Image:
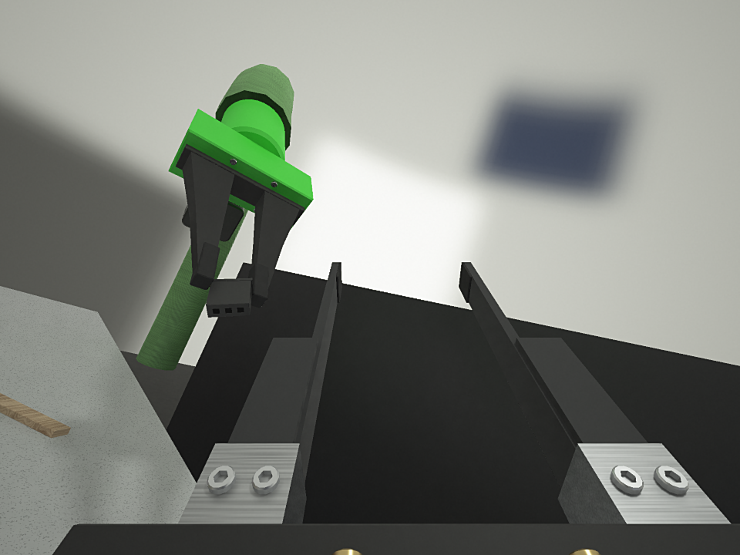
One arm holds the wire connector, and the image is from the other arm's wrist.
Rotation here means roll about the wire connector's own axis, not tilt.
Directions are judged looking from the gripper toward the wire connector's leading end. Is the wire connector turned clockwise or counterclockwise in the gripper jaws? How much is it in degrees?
clockwise, 30 degrees
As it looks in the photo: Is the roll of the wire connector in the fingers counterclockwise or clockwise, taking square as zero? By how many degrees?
counterclockwise, 30 degrees
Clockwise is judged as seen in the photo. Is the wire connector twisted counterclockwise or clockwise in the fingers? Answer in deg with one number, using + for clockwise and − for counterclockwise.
-30
